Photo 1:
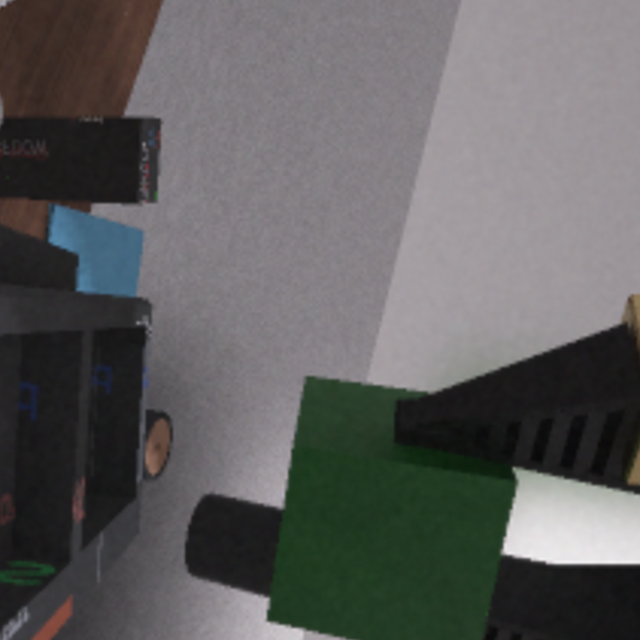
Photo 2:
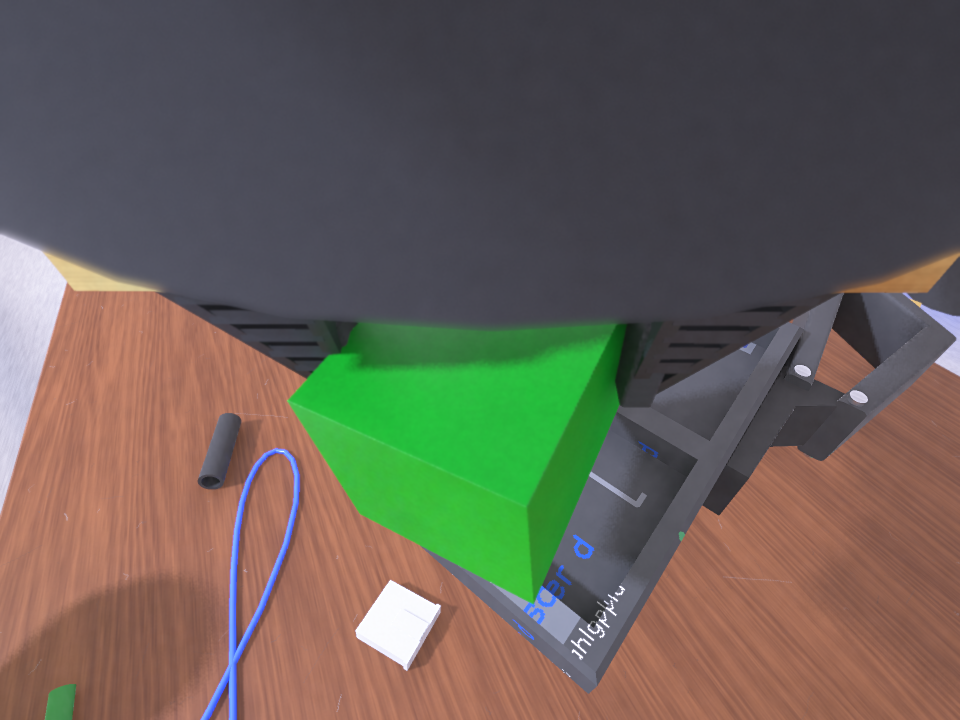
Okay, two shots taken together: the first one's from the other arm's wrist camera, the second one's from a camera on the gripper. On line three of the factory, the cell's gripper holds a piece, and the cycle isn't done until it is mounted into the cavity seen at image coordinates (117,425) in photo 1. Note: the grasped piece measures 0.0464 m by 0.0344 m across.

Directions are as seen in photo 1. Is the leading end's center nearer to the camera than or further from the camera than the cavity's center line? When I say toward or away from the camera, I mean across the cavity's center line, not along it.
further

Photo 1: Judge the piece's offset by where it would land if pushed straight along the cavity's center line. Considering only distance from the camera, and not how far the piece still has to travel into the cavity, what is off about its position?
It is too far from the camera

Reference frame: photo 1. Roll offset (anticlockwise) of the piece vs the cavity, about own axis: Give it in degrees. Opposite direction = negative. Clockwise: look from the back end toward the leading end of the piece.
12

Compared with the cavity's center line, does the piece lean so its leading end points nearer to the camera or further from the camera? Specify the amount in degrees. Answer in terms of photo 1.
nearer, 1 degree

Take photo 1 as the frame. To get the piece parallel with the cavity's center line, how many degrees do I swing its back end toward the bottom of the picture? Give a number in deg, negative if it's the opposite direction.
-4

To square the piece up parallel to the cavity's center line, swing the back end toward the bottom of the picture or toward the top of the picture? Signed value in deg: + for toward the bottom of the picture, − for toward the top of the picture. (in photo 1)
-4

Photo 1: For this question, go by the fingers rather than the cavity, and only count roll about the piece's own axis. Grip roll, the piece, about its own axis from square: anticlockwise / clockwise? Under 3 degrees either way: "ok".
clockwise
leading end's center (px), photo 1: (287, 487)
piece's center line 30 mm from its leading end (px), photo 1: (452, 516)
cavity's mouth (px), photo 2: (581, 488)
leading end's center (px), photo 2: (501, 447)
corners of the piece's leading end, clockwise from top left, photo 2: (479, 342), (626, 389), (533, 604), (359, 514)
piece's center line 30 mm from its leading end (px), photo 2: (487, 342)
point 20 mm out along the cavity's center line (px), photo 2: (591, 449)
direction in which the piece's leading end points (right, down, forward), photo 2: [0.10, 0.66, 0.75]
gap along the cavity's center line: 31.5 mm
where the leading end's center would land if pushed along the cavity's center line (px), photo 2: (503, 511)
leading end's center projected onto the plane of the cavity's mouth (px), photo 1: (130, 471)
